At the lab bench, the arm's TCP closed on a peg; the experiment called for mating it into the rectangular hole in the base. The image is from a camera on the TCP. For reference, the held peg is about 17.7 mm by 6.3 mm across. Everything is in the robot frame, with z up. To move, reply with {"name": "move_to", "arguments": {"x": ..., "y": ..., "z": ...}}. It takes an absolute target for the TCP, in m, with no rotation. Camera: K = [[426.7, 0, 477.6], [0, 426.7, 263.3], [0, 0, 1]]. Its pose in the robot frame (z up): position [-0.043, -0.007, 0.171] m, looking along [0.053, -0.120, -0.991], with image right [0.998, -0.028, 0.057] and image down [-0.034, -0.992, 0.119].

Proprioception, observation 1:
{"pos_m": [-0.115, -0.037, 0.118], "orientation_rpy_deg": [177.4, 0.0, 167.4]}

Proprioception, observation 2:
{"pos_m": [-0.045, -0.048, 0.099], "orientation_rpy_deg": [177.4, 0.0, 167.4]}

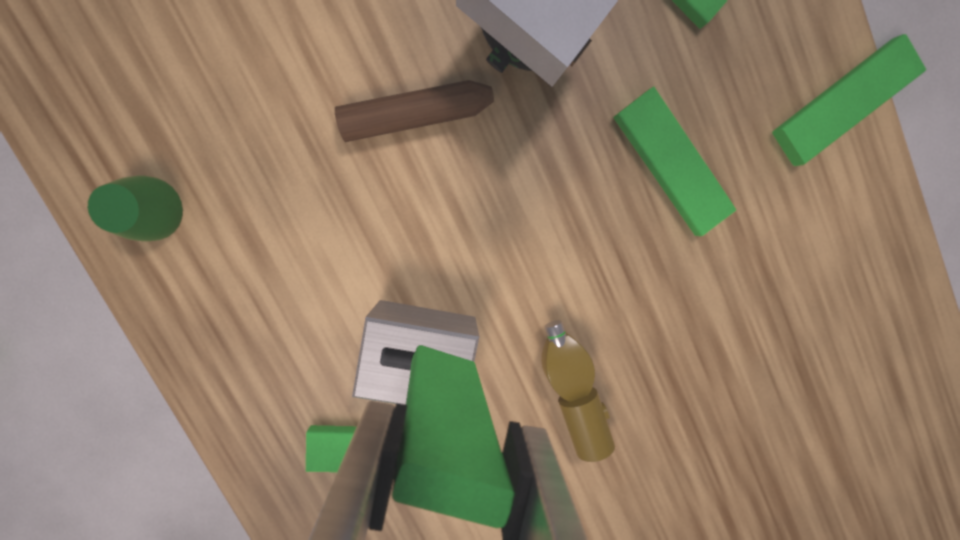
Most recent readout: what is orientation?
[177.4, 0.0, 167.4]
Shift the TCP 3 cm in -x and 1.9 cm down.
{"name": "move_to", "arguments": {"x": -0.075, "y": -0.048, "z": 0.080}}
